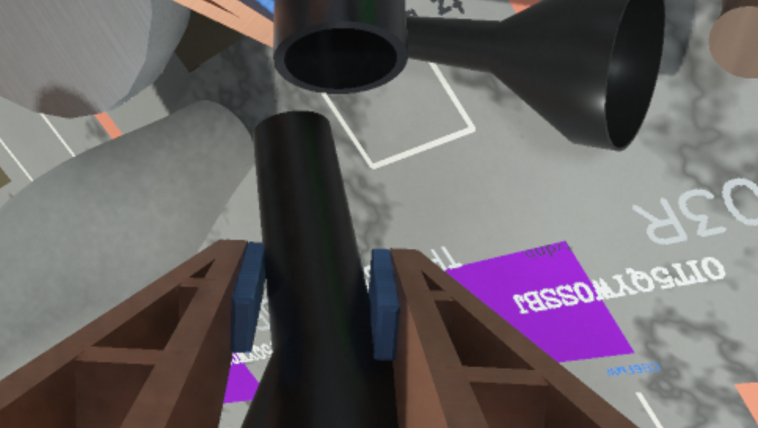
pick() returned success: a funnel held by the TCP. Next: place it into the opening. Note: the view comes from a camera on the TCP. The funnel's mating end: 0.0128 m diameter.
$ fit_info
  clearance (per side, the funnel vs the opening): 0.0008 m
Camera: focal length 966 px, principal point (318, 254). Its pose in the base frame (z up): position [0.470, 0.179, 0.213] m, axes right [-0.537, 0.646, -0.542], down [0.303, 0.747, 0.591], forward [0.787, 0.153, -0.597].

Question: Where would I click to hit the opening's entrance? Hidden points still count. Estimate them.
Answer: (340, 60)
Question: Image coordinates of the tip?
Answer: (291, 130)
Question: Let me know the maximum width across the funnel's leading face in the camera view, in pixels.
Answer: 78 px
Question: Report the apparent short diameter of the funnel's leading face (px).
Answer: 38 px
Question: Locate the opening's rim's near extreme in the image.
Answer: (341, 27)
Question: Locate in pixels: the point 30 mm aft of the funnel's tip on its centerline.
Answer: (326, 350)
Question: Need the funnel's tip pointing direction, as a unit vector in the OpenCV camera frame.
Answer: [-0.15, -0.92, 0.36]
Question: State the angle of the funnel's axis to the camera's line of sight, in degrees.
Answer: 61 deg
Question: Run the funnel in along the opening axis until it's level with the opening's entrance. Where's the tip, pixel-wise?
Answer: (291, 82)
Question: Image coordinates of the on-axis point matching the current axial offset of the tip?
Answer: (341, 110)
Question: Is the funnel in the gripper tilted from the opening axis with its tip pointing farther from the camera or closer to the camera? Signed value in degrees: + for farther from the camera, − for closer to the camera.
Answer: 1
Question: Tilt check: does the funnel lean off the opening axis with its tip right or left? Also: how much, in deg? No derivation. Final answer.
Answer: Left, 8 deg
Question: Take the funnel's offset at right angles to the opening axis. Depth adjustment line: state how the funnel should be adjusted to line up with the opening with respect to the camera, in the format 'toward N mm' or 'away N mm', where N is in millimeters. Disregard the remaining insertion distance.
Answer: toward 5.3 mm
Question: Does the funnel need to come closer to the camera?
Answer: Yes.
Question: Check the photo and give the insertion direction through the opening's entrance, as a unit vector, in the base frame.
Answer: [0.00, -0.65, -0.76]
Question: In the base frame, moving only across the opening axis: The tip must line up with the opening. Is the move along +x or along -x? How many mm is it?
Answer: -x, 8.0 mm
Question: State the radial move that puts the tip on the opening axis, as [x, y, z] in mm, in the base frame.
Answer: [-8.0, 1.9, -1.7]
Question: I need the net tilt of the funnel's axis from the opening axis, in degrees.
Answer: 8 deg
